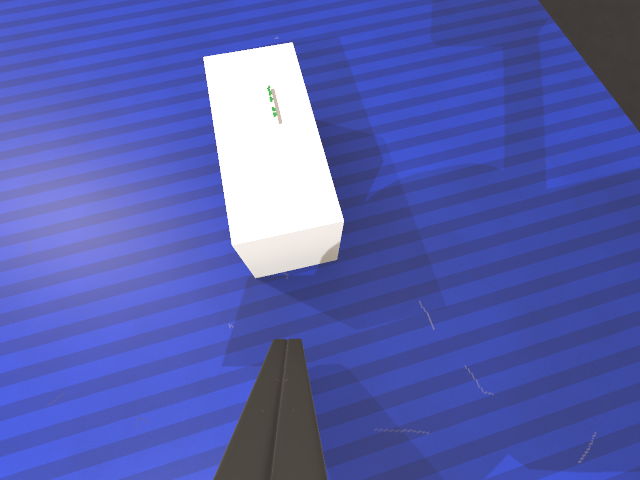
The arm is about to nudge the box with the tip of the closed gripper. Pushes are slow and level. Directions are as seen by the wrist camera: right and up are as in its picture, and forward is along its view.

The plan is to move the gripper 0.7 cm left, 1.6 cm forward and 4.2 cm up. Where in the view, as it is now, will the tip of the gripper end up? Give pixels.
(274, 240)

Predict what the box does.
It slides along with almost no turn.
